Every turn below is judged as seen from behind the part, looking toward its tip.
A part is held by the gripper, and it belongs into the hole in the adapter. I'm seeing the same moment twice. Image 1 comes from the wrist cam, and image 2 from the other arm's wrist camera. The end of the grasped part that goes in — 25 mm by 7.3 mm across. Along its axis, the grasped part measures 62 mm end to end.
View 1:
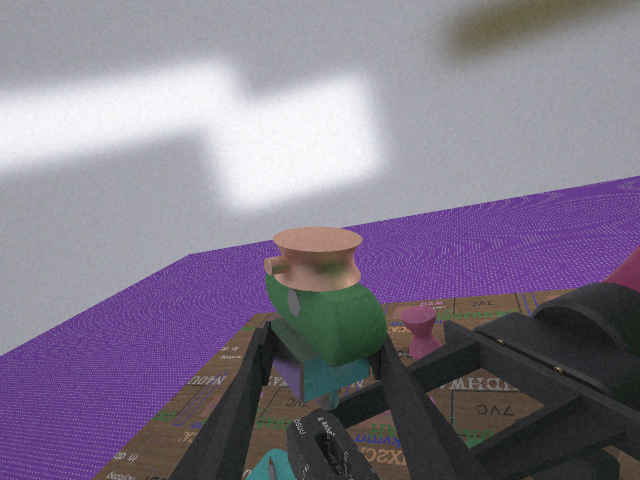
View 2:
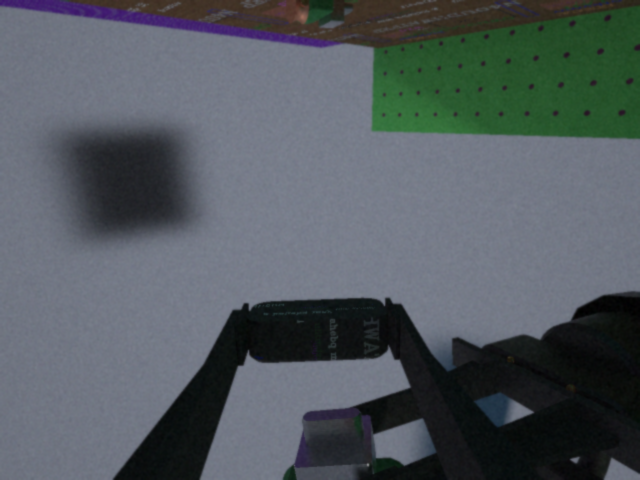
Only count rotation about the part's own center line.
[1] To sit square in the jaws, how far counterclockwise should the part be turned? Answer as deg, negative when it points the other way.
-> -28.5
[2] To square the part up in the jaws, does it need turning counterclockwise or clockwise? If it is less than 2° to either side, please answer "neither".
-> Clockwise
